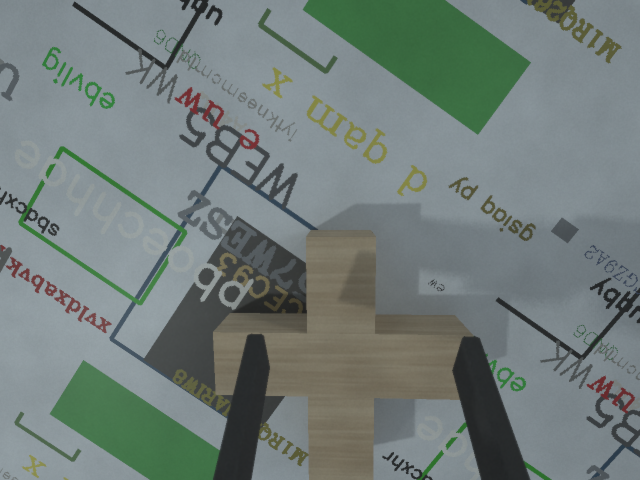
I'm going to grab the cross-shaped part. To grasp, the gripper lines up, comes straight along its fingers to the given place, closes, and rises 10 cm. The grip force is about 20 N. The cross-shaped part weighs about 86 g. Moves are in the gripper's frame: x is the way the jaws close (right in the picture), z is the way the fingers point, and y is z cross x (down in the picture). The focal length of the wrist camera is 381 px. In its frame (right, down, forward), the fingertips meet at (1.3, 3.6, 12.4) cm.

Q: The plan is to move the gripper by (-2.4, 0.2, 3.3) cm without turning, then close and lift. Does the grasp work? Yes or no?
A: No
